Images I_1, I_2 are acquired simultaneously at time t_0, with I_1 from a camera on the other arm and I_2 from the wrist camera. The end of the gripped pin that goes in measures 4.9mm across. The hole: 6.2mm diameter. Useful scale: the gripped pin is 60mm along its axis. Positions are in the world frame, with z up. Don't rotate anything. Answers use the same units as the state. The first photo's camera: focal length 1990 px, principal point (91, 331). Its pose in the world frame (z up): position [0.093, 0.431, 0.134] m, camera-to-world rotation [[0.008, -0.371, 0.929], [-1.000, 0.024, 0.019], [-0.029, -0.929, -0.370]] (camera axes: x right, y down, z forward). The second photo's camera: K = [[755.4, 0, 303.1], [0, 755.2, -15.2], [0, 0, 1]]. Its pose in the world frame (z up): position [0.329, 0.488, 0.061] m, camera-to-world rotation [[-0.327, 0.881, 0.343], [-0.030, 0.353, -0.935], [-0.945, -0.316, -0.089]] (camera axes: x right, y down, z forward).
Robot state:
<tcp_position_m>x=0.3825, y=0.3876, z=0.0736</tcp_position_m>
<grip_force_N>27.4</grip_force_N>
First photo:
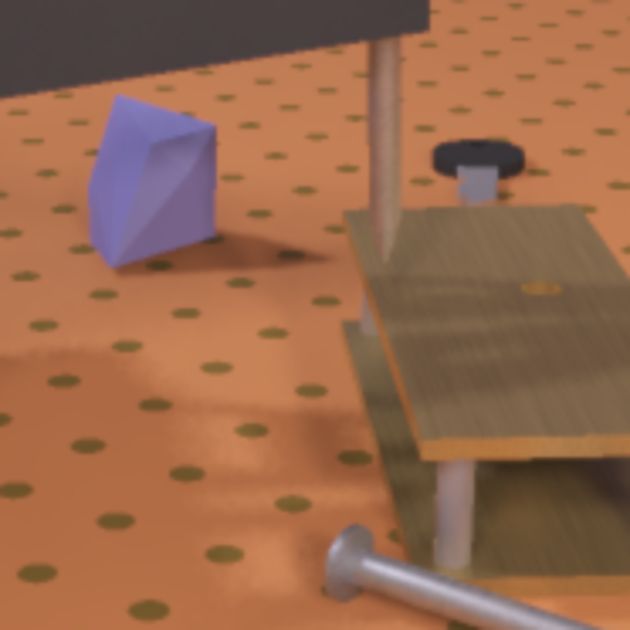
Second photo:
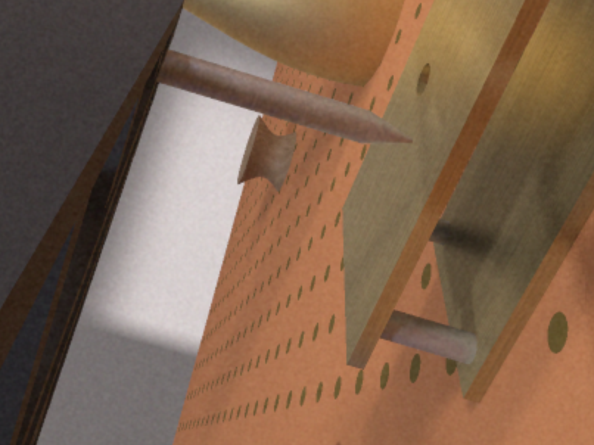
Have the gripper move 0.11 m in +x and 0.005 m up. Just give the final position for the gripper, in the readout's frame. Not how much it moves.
x=0.4925, y=0.3876, z=0.0786
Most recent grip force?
27.4 N
